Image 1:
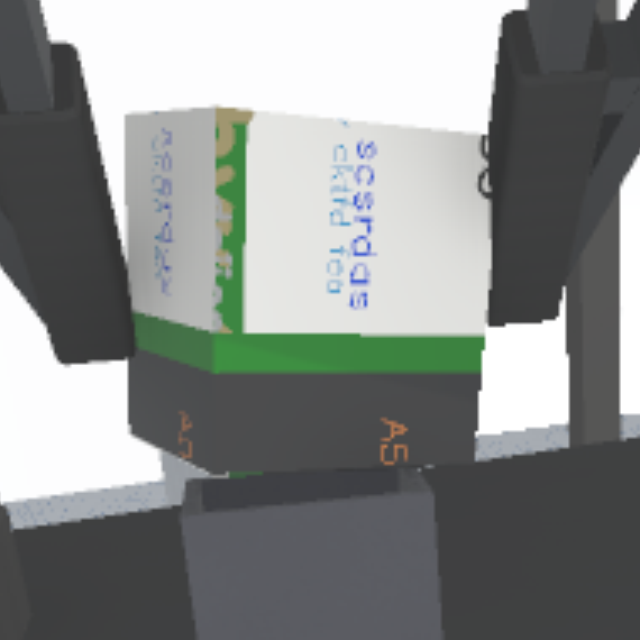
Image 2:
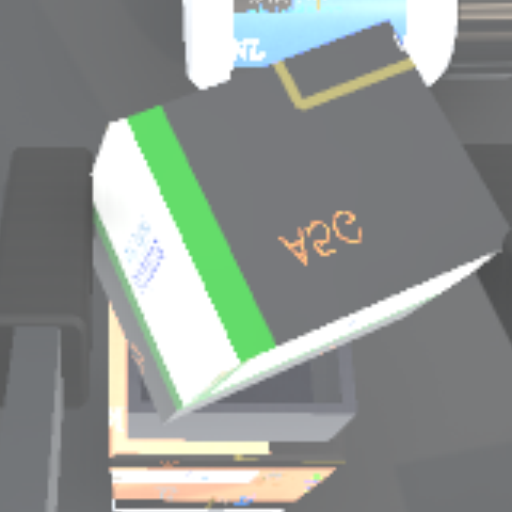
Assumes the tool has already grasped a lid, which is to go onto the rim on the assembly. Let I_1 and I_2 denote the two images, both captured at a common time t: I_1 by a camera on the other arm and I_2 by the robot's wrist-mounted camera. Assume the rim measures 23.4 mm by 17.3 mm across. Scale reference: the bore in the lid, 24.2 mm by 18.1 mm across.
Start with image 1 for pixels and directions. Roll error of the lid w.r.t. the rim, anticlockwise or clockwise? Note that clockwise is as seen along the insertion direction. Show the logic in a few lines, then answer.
Across its bottom, its midline runs from (168, 455) to (417, 446)
Matched to the rim, that would run from (158, 445) to (436, 456)
So it's rolled about 24° anticlockwise
Final answer: anticlockwise
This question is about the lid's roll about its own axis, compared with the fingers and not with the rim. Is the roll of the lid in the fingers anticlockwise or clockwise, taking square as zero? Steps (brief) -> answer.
Across its bottom, its midline runs from (168, 455) to (417, 446)
Square in the fingers, that would run from (158, 445) to (436, 456)
So it's rolled about 24° anticlockwise
Final answer: anticlockwise
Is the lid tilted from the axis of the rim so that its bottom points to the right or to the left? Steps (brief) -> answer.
Bottom at (299, 450)
20 mm back along its center line: (306, 239)
If it were straight, that would be at (277, 240)
The difference has a component of 28.3 px to the right
At about 10.5 px/mm, that's 28.3 / 10.5 = 2.7 mm
Its upper end leans asin(2.7 / 20) = 8° that way, so its bottom points to the left
Final answer: left
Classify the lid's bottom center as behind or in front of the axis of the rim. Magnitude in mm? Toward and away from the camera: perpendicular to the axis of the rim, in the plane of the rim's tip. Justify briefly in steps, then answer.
Image 1: bottom at (299, 450), rim at (302, 485)
Image 2: bottom at (237, 270), rim at (236, 326)
Let g be the gap along the axis, d the offset away from image 1's camera, and s the offset to the right in image 1
s ≈ 0.0 mm
In image 1 it looks 3.5 mm out along the axis: 0.98 g + 0.2 d = 3.5
In image 2 it looks 5.4 mm out along the axis: 0.22 g + 0.91 d + 0.35 s = 5.4
Solving: g = 2.5 mm, d = 5.3 mm
Final answer: behind, 5.3 mm
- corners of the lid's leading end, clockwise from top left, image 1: (129, 436), (367, 429), (474, 465), (213, 477)
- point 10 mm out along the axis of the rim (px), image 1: (292, 380)
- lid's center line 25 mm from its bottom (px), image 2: (296, 200)
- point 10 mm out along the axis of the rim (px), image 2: (244, 305)
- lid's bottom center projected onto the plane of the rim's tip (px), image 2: (235, 275)
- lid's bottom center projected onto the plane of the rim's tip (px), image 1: (301, 474)
